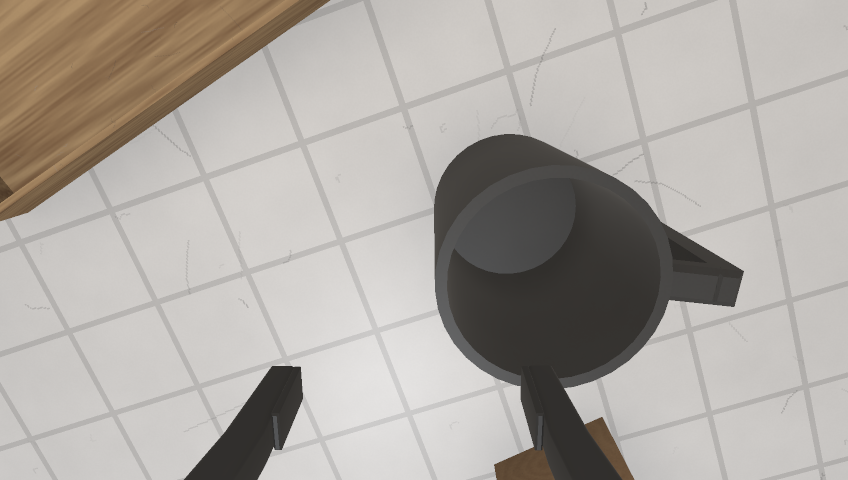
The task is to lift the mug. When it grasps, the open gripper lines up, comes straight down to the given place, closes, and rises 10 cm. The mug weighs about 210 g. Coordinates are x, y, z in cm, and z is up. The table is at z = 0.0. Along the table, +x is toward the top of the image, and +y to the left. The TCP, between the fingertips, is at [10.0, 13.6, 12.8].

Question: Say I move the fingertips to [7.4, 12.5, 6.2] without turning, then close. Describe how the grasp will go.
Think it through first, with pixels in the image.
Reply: Open fingertips: [373, 355] and [521, 355]
Their height above the table: 6.2 cm
Way in: clear.
Between the pads: nothing. They close 0.5 cm to the side of it.
Answer: The fingers miss it, and close on air.
